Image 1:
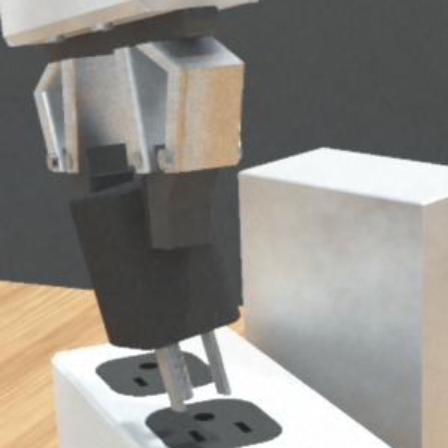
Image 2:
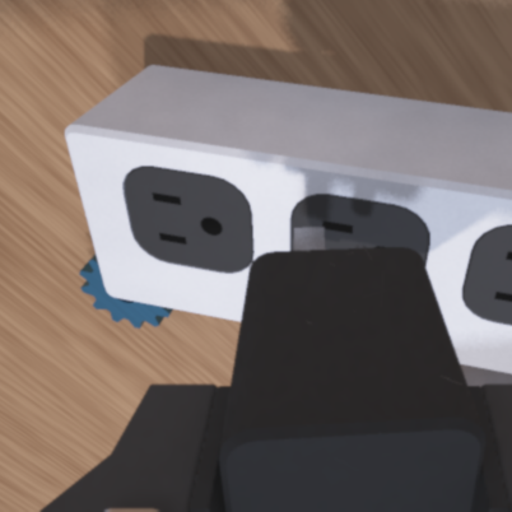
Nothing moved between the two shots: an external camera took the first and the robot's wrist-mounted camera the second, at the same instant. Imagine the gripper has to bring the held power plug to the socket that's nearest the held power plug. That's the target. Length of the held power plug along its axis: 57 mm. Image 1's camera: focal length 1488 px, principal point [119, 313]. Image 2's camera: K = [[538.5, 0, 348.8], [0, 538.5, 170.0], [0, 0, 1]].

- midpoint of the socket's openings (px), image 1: [212, 424]
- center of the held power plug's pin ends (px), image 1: [194, 401]
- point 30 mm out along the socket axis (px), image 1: [207, 314]
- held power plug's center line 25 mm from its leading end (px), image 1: [167, 306]
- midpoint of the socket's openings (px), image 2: [357, 251]
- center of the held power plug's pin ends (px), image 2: [333, 253]
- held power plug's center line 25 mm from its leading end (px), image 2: [339, 331]
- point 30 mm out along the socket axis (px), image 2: [330, 352]
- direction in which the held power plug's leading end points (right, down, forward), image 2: [-0.07, -0.42, 0.91]
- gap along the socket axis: 9 mm
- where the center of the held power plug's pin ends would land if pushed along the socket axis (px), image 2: [341, 228]
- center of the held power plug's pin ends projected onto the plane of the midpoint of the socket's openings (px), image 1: [196, 435]
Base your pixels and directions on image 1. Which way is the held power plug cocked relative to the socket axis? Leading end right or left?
right
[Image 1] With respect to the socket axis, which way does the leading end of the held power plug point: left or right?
right
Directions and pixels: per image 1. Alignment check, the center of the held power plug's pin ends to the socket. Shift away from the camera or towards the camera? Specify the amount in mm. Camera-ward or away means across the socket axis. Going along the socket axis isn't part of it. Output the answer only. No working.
6 mm away
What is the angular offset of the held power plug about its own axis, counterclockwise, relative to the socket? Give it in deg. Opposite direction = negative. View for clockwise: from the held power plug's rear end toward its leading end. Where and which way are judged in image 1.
3
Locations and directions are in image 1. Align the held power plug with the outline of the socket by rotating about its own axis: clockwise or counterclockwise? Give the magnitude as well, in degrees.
3 degrees clockwise
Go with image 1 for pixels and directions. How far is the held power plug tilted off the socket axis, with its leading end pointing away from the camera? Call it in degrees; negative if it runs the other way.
-10
